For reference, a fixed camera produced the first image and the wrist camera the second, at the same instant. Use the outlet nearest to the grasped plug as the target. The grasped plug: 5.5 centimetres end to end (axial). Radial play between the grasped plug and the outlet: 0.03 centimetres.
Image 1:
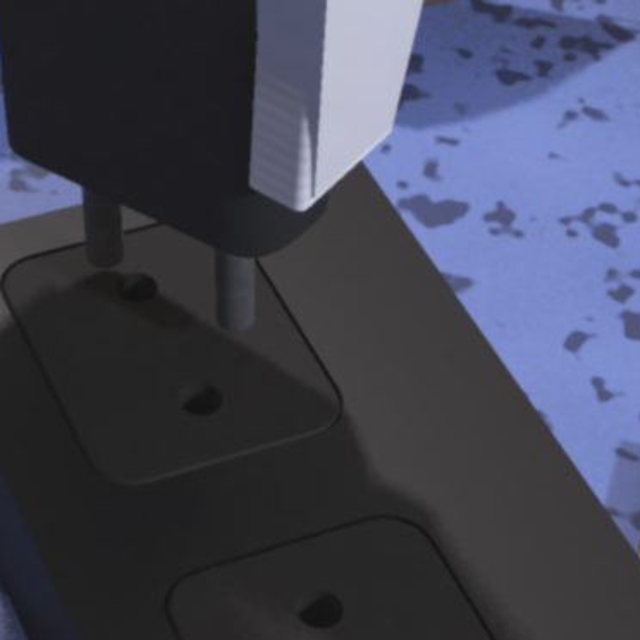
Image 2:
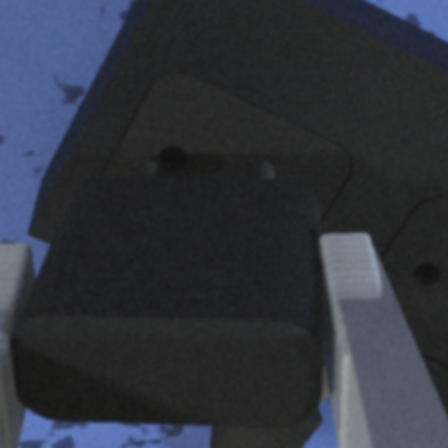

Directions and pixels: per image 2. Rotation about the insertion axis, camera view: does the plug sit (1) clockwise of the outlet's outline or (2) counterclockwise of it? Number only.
2
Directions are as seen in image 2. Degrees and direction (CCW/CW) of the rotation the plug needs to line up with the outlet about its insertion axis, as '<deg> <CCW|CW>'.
29 CW
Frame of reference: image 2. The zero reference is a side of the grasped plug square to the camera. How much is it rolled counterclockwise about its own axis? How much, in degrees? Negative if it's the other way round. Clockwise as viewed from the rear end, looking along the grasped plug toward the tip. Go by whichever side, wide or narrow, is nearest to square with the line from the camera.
12
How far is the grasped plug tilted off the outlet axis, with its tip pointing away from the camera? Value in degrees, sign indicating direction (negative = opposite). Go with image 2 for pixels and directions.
1
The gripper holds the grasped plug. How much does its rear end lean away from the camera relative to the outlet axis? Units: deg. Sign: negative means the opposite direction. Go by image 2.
-1
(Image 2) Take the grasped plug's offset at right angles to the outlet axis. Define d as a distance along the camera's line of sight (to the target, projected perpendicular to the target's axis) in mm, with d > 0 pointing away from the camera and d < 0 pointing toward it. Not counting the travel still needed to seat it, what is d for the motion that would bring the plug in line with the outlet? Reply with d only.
4
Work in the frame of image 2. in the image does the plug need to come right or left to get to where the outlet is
right
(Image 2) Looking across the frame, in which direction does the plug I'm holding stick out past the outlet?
To the left.
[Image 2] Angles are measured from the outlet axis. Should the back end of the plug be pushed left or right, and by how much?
Right, 6°
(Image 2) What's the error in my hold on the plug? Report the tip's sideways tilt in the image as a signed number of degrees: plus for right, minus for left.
6°
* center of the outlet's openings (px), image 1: (167, 342)
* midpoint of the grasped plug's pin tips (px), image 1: (169, 290)
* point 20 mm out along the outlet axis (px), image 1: (174, 212)
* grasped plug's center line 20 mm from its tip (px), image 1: (163, 149)
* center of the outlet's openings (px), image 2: (222, 182)
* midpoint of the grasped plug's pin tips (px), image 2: (204, 170)
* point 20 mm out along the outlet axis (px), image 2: (226, 244)
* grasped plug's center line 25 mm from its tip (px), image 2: (188, 249)
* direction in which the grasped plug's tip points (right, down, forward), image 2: [0.08, -0.38, 0.92]
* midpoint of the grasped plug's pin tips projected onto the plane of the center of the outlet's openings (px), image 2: (203, 161)
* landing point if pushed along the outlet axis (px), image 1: (168, 310)
